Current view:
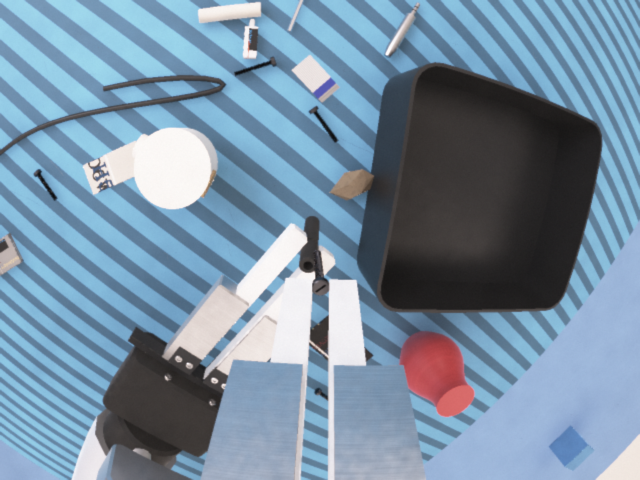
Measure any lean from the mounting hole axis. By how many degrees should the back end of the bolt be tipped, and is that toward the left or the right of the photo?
4°, toward the left.
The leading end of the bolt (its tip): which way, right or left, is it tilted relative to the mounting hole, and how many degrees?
Left, 4°
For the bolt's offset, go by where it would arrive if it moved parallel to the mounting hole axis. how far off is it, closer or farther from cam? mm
closer, 9 mm
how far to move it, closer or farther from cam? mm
farther, 9 mm
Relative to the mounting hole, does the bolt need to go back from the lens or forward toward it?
Back from the lens, 9 mm.
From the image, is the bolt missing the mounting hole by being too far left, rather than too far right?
No
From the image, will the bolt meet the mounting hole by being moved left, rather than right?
Yes
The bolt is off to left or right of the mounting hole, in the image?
Right
